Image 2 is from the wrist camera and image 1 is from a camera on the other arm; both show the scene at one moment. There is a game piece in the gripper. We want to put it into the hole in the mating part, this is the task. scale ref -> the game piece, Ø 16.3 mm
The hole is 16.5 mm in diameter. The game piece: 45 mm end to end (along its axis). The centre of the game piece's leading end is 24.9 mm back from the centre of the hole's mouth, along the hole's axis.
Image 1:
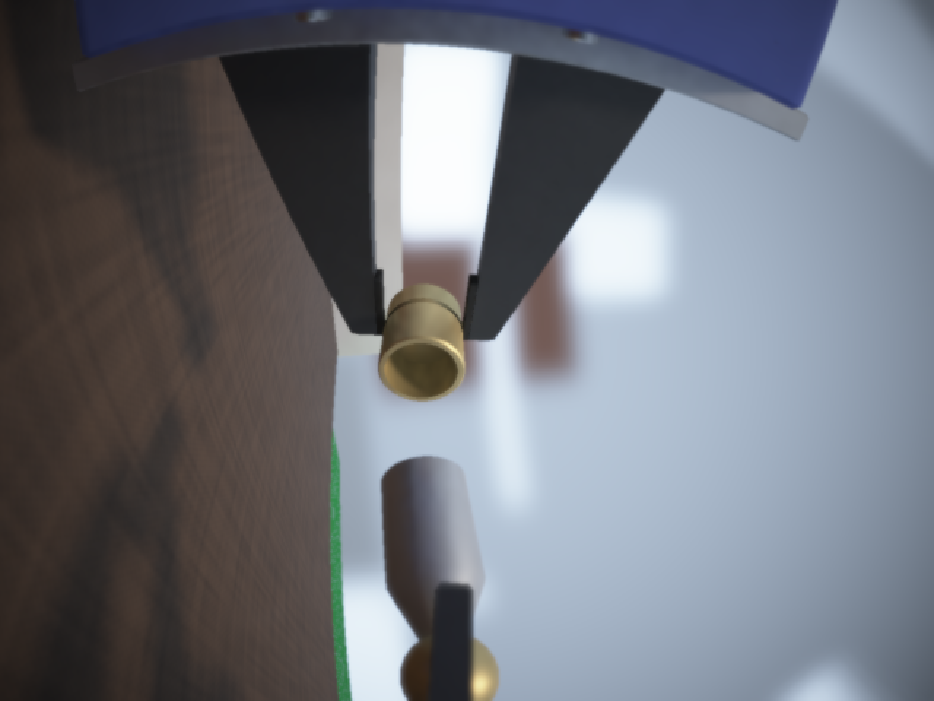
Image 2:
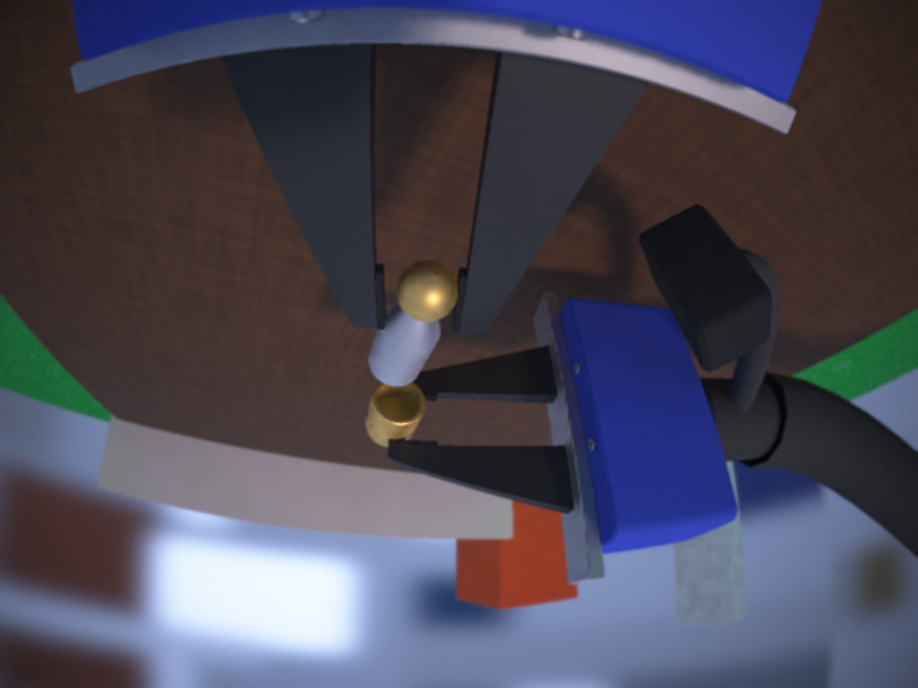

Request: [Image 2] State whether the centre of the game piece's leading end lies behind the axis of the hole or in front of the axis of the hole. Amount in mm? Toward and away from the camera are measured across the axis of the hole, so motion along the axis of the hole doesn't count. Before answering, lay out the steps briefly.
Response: Image 2: leading end at [394, 362], hole at [399, 399]
Image 1: leading end at [423, 480], hole at [421, 372]
Let g be the gap along the axis, d the offset away from image 2's camera, and s the offset to the right in image 2
s ≈ -5.4 mm
In image 2 it looks 10.2 mm out along the axis: 0.5 g + 0.87 d + 0.03 s = 10.2
In image 1 it looks 20.9 mm out along the axis: 0.67 g - 0.16 d - 0.73 s = 20.9
Solving: g = 24.8 mm, d = -2.3 mm
Answer: In front, 2.3 mm
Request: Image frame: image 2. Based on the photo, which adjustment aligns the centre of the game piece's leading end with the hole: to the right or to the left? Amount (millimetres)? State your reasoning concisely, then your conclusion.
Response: Leading end at [394, 362], hole at [399, 399]
Gap along the axis ≈ 24.9 mm
Pushed straight in, it lands at [383, 400]
Its miss has a component of 15.0 px to the left
Scale that way ≈ 2.77 px/mm
Offset = 15.0 / 2.77 = 5.4 mm
Answer: Right, 5.4 mm
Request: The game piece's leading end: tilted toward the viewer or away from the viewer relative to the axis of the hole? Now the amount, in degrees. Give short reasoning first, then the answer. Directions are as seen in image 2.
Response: If it were straight, the game piece would be seen about 34° from end-on
It's seen about 29° from end-on
Its tail end leans 34 - 29 = 5° toward the viewer, so its leading end points away from the viewer
Answer: Away, 5 degrees
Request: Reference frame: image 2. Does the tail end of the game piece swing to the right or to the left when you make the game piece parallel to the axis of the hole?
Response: Left
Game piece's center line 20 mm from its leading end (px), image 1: [434, 575]
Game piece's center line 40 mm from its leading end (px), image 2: [429, 285]
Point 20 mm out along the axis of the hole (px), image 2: [409, 370]
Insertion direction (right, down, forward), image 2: [-0.29, 0.58, 0.76]
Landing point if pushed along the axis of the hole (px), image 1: [425, 390]
